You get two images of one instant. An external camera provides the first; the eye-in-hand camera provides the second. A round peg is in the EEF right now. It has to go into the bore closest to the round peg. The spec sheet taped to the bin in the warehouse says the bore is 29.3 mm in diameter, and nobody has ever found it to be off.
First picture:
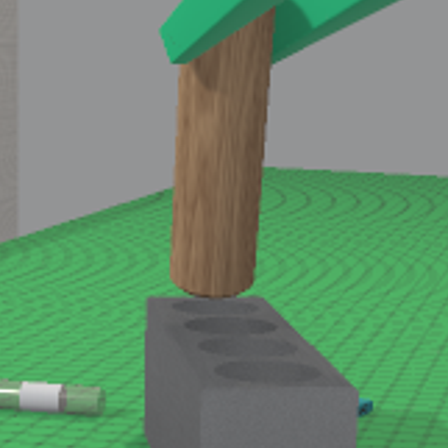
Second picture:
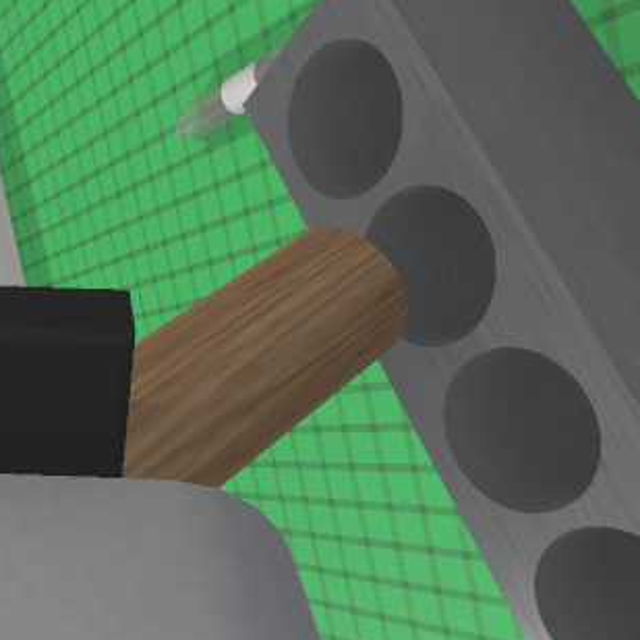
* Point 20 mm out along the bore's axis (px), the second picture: (342, 286)

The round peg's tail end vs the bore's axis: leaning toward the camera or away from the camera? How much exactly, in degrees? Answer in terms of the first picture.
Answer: 17° toward

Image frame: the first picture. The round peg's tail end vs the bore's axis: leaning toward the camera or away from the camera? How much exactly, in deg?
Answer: 17° toward

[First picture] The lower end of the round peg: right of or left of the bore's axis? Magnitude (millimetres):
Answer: 6.2 mm left

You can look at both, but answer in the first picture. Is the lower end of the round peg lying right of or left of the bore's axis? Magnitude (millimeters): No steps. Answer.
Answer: 6.2 mm left
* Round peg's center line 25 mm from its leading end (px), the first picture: (216, 207)
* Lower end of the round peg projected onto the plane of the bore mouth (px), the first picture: (210, 324)
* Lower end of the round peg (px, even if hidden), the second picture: (346, 290)

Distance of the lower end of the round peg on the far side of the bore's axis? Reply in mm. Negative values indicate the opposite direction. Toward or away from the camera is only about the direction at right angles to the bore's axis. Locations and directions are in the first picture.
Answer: +0.5

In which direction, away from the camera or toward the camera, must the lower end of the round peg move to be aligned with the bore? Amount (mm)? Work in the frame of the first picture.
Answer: 0.5 mm toward
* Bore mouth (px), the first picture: (230, 325)

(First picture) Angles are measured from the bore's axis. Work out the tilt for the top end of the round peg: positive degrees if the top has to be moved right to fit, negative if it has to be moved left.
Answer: -2°
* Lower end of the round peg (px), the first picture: (211, 282)
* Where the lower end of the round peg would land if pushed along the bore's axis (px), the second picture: (398, 278)
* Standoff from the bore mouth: 13.2 mm
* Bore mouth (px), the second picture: (423, 267)
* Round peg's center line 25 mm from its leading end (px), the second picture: (260, 353)
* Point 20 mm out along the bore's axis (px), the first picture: (232, 261)
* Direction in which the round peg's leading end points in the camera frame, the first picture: [-0.08, 0.86, 0.51]
